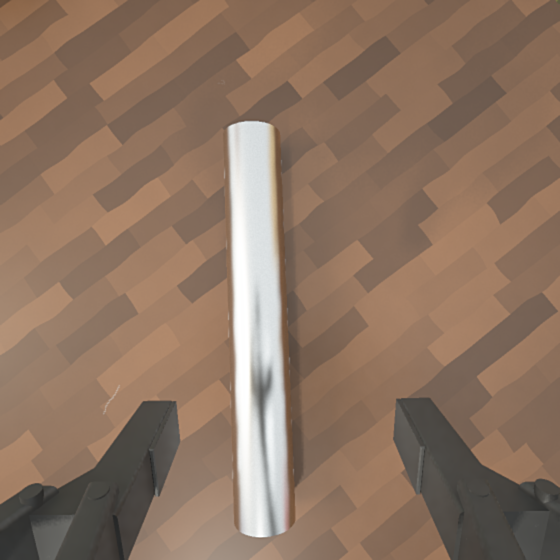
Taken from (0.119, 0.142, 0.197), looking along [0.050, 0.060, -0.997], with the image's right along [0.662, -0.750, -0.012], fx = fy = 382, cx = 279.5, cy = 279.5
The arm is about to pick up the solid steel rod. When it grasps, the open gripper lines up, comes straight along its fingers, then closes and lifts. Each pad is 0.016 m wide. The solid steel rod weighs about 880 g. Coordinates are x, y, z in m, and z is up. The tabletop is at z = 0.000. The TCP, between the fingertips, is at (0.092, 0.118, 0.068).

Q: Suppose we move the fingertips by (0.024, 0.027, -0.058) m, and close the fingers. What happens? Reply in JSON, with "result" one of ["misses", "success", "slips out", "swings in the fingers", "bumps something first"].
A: {"result": "success"}

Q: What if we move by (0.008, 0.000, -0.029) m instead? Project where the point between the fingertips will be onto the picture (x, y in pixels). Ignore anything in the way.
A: (299, 383)

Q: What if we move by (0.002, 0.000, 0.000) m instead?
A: (289, 416)
